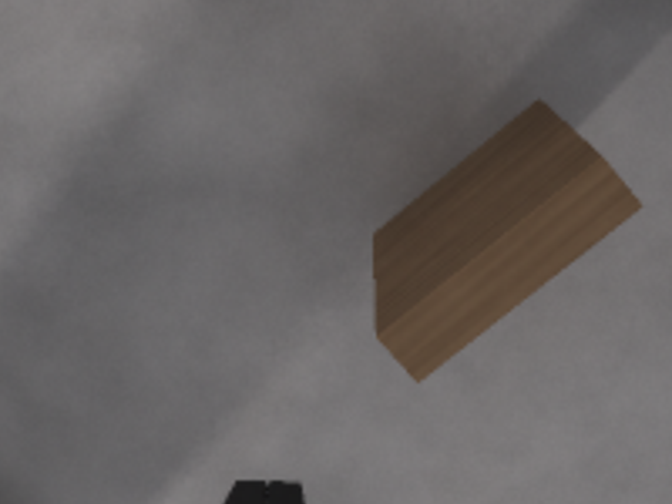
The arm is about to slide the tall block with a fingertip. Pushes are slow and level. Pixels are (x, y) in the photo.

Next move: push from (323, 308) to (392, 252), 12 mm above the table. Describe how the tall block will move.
It slides along with almost no turn.
